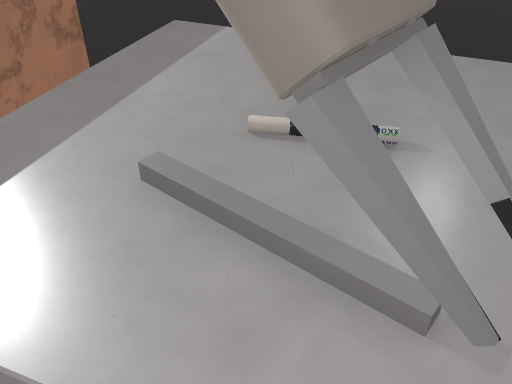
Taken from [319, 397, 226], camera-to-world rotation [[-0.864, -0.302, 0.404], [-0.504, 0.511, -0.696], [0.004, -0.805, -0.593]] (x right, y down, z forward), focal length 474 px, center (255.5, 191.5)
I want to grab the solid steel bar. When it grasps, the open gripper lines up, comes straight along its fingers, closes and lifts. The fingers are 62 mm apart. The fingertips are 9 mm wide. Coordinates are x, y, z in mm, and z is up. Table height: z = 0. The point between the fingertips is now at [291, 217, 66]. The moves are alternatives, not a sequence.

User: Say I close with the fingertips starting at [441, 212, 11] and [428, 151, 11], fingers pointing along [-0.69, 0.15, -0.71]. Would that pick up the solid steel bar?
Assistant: Yes.

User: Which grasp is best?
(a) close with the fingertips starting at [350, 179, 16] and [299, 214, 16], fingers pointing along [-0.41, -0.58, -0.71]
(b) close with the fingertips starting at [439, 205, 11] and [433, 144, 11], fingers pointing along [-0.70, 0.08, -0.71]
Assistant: (b)

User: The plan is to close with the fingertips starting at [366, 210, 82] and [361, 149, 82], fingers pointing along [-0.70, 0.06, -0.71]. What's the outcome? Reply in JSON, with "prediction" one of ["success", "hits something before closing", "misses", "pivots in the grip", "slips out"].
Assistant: {"prediction": "misses"}

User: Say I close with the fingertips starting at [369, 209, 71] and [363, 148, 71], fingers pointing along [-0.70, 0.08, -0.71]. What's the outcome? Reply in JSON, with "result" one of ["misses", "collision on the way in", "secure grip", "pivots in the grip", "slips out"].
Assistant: {"result": "misses"}

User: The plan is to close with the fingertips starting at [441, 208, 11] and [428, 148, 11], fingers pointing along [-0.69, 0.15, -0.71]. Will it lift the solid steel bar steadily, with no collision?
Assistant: Yes

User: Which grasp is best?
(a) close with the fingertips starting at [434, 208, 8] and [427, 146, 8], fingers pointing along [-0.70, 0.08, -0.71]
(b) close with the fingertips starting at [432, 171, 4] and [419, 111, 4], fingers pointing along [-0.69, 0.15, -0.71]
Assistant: (a)
